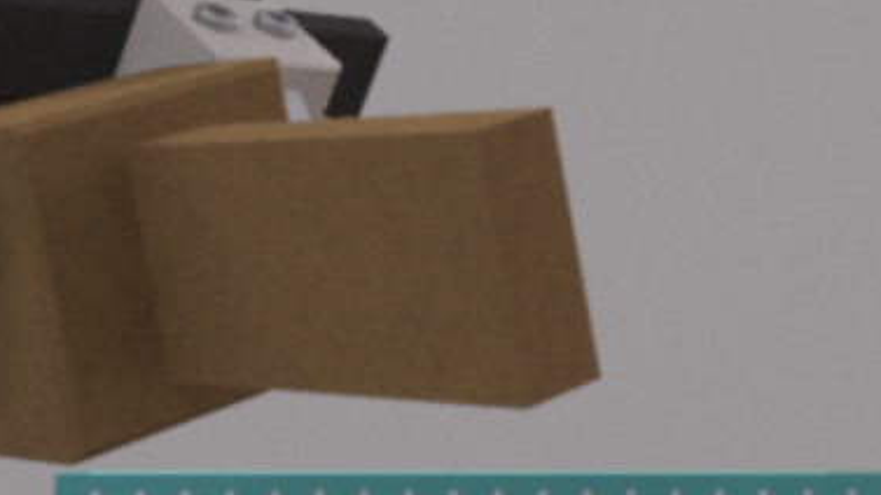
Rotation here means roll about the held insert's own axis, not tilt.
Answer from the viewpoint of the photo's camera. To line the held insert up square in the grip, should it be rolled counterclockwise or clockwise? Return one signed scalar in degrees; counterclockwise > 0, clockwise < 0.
-15.9
